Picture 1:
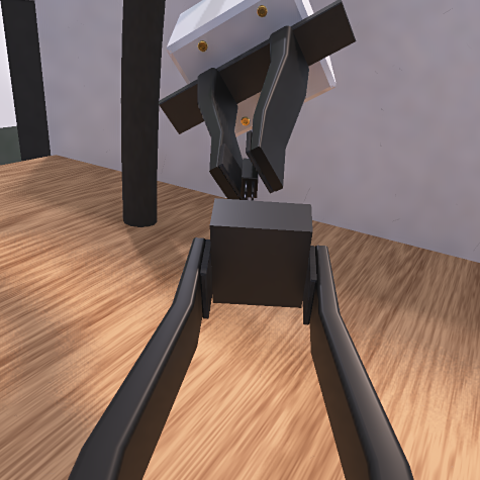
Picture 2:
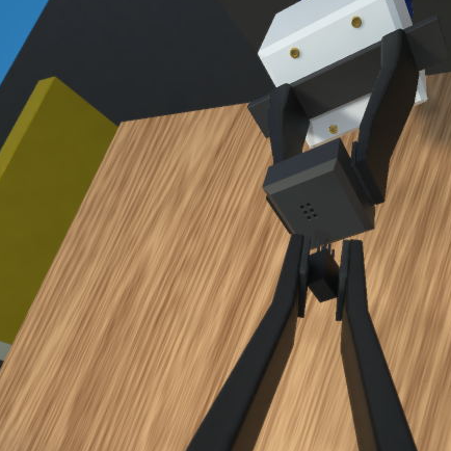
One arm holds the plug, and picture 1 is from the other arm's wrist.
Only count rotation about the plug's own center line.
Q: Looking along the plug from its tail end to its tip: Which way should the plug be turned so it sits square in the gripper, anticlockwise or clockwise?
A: Clockwise
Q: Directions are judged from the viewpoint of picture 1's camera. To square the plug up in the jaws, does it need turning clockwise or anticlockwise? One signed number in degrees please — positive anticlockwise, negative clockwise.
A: 32
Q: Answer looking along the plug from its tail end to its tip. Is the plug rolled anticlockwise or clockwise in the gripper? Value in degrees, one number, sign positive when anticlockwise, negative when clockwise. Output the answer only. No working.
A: 32
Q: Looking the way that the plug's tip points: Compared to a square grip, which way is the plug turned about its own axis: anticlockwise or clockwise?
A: Anticlockwise
